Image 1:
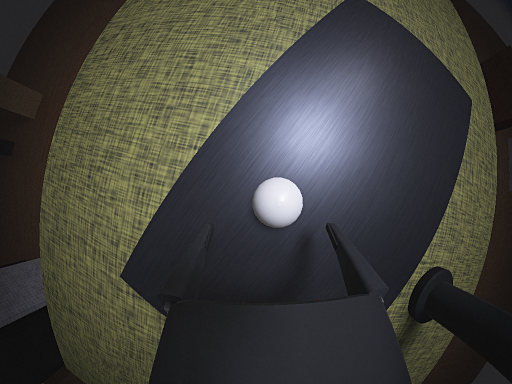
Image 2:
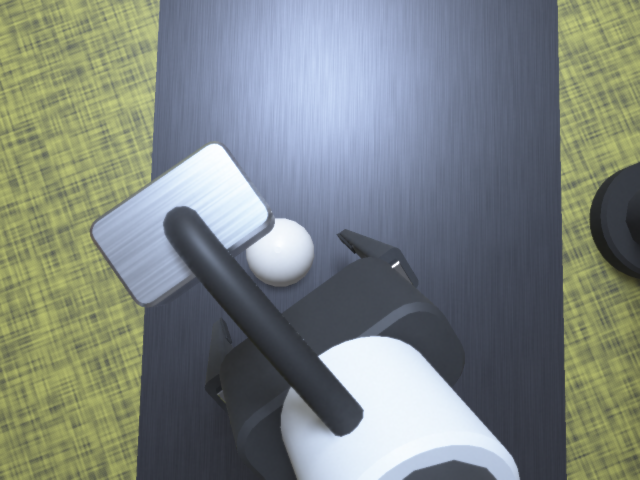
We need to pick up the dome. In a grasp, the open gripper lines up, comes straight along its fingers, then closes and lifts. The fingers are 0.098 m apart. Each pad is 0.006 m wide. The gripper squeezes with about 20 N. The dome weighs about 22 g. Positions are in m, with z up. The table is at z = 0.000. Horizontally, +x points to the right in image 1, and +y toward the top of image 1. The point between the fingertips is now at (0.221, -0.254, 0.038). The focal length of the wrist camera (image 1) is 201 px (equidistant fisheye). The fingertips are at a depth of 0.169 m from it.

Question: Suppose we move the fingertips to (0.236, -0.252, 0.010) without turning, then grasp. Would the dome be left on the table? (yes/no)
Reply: yes

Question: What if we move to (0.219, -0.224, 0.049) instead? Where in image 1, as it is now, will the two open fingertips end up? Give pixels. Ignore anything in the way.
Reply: (207, 191) and (327, 191)

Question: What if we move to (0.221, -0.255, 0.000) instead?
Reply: (221, 222) and (314, 221)
